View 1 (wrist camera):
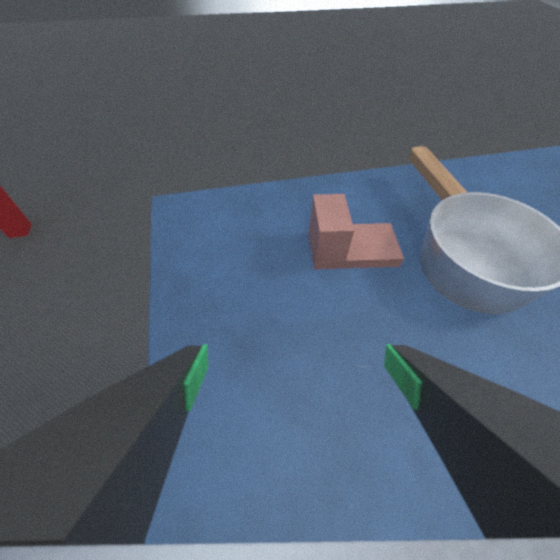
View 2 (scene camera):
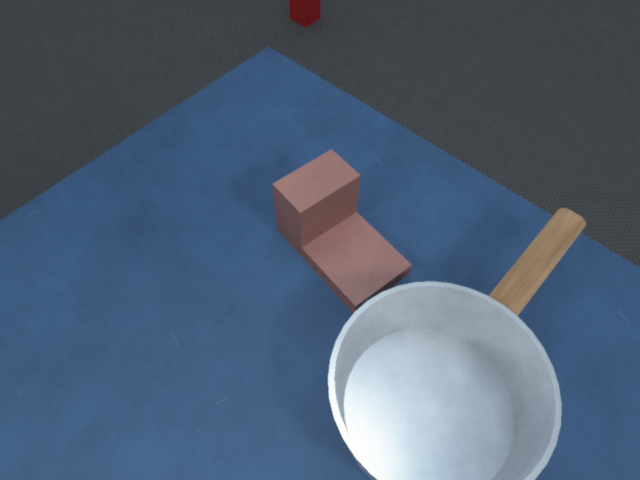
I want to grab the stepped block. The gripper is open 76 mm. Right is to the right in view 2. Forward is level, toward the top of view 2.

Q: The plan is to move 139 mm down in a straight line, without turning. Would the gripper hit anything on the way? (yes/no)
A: no
